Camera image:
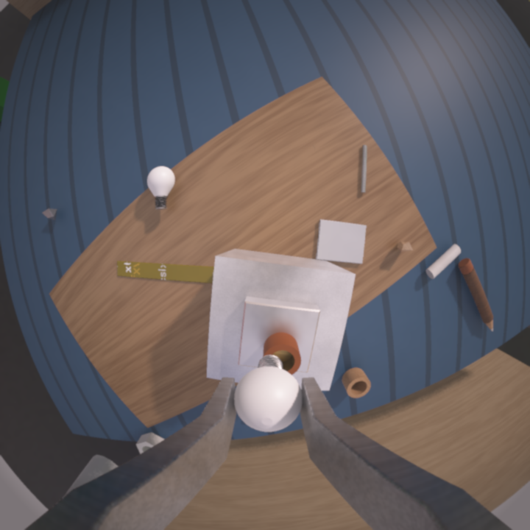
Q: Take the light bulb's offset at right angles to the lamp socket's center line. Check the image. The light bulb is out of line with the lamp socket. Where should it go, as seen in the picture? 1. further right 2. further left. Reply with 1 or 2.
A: 1

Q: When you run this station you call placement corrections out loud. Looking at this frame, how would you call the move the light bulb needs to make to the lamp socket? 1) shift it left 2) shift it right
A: 2

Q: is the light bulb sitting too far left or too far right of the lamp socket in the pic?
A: too far left

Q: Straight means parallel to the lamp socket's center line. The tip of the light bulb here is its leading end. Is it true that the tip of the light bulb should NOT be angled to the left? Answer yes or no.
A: no

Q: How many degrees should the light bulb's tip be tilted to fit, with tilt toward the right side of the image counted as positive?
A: -2°

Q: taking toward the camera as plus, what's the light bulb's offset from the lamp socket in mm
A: +2.8 mm

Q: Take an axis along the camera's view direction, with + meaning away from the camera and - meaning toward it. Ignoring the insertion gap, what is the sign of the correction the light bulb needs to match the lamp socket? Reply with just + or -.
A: +
